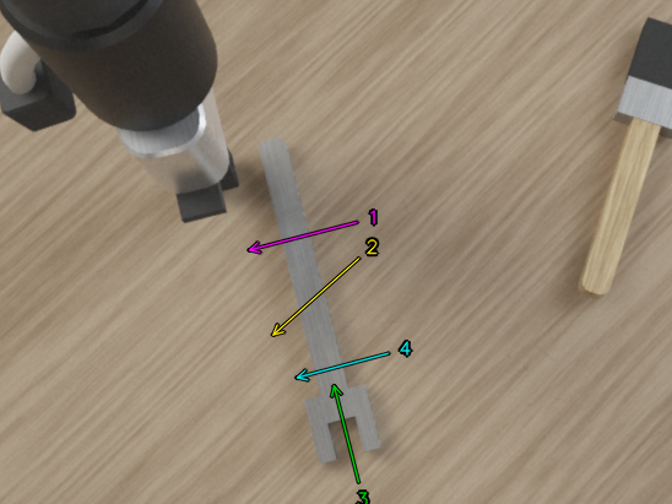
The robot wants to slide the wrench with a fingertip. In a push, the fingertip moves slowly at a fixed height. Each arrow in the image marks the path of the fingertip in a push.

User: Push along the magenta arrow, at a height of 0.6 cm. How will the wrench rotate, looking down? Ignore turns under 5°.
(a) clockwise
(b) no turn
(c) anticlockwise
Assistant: c
